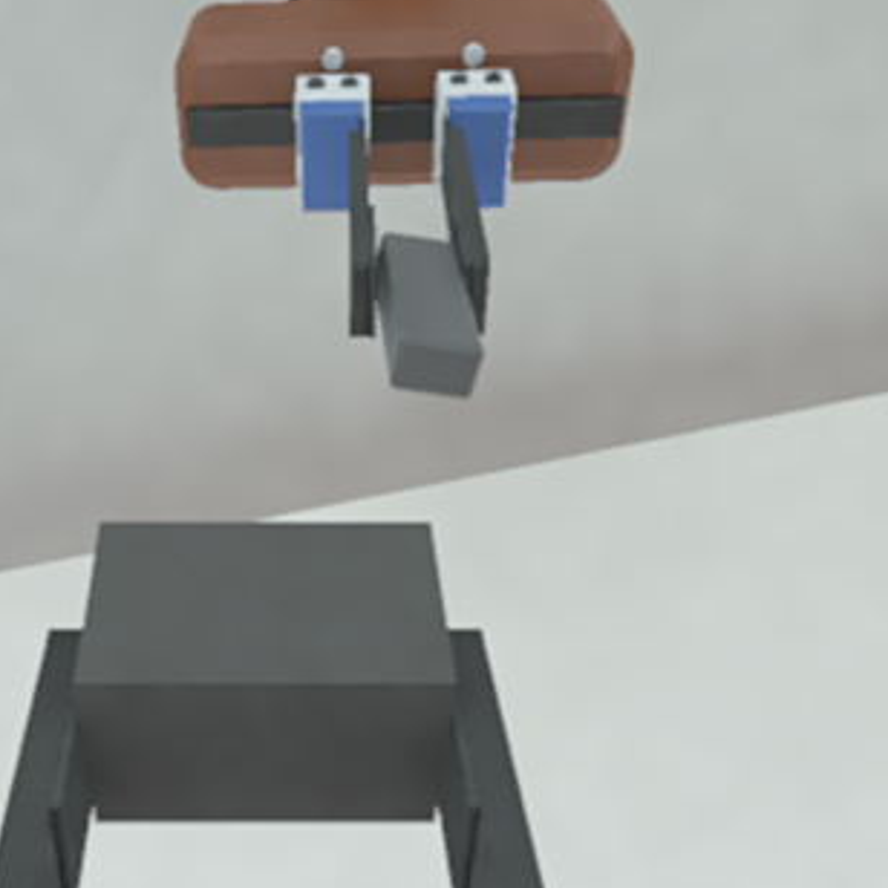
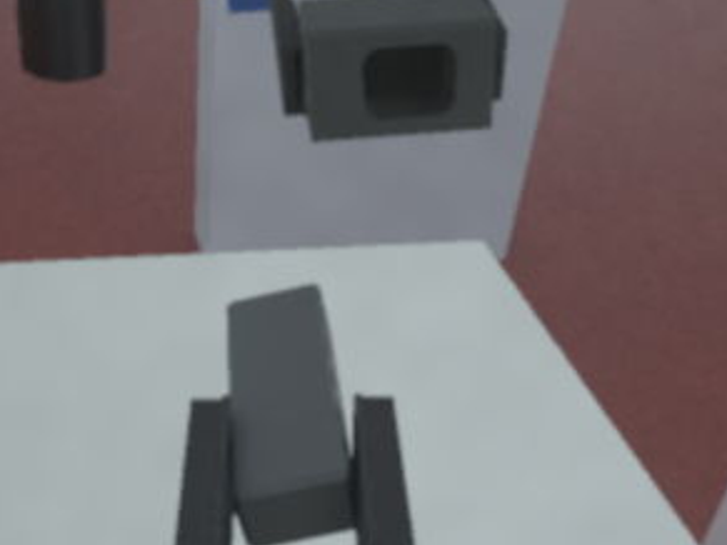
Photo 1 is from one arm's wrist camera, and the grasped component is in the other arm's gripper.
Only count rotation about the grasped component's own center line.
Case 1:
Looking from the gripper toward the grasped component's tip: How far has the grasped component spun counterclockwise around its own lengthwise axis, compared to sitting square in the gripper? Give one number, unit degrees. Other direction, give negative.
12
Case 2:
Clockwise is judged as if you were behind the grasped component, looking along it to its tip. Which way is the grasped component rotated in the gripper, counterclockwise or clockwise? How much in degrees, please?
Counterclockwise, 12°
